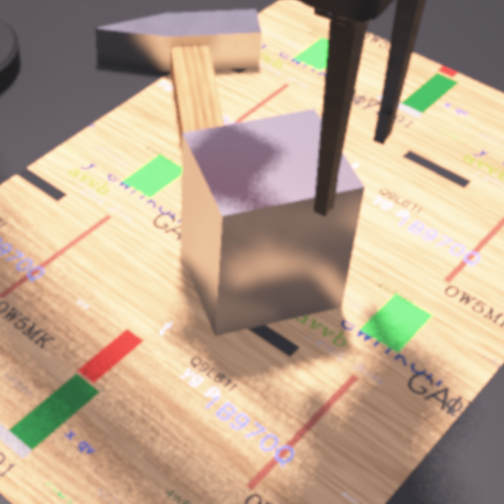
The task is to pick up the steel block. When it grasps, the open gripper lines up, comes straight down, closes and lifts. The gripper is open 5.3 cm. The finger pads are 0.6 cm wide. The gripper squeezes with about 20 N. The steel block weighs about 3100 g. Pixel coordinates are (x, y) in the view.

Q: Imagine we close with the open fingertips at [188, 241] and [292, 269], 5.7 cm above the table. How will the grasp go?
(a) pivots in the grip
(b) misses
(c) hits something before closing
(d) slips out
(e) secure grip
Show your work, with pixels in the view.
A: Way in: clear.
The fingers overlap it by 3.1 cm from their tips.
They meet a corner or a slope.
That's too steep for friction to hold.
Answer: d
